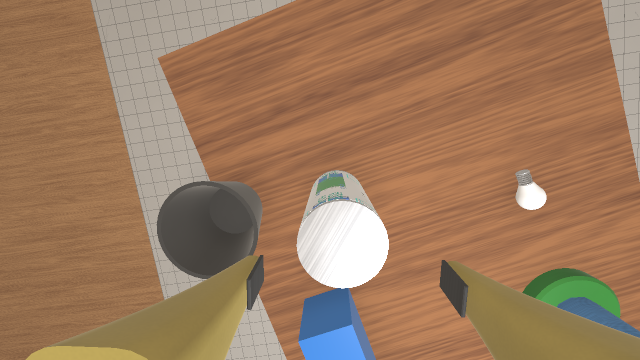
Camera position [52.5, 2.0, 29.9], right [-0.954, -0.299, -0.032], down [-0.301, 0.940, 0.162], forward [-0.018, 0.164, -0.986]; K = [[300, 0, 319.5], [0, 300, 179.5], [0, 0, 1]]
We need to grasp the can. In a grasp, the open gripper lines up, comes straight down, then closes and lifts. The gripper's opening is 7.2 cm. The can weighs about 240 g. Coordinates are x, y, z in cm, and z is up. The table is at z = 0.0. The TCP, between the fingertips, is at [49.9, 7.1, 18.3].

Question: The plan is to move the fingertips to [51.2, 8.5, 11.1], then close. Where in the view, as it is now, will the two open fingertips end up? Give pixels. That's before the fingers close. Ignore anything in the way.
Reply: [263, 231] and [373, 233]

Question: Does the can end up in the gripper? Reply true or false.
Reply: false
